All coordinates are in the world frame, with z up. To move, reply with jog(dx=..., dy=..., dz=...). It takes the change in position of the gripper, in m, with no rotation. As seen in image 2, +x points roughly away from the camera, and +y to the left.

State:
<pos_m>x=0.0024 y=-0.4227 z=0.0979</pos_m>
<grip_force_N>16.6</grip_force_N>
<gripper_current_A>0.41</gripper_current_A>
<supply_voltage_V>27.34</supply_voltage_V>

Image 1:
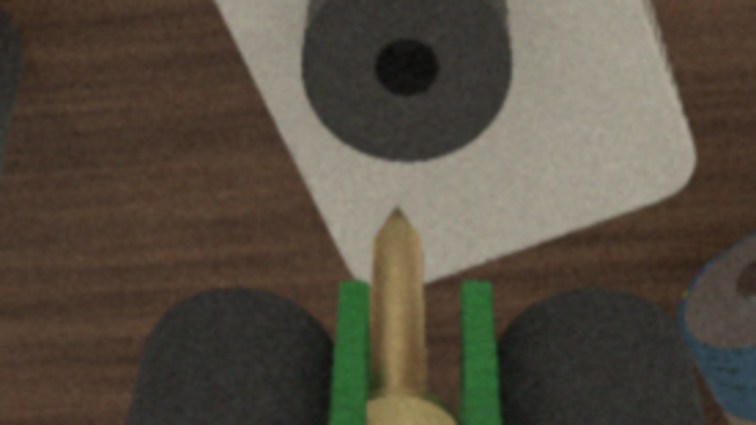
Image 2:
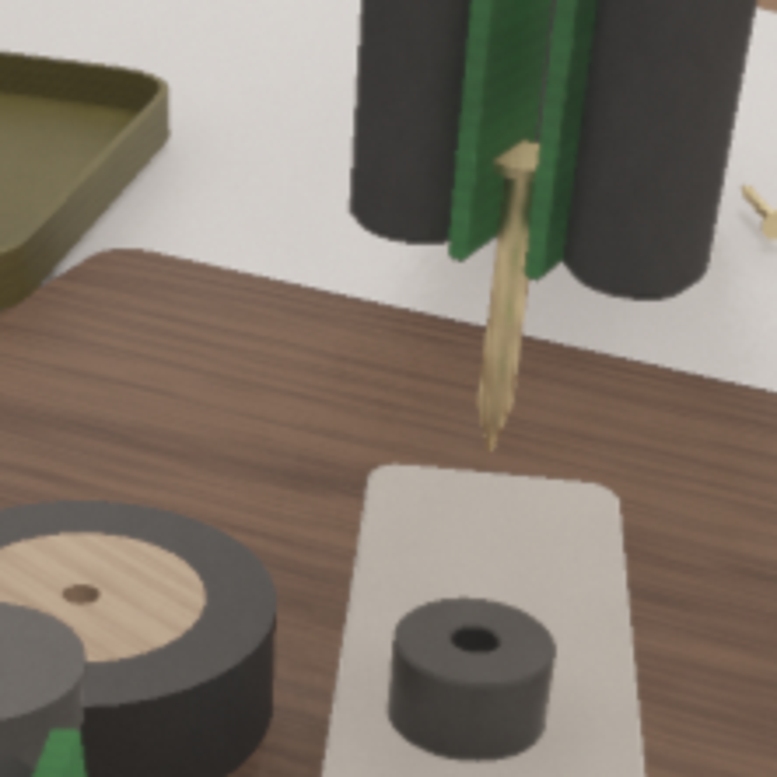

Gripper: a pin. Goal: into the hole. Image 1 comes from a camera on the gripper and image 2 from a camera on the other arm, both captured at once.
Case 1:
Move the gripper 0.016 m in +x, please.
jog(dx=0.0160, dy=0.0000, dz=0.0000)

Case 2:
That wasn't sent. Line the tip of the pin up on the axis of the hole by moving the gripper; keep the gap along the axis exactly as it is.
jog(dx=0.0007, dy=-0.0009, dz=0.0000)
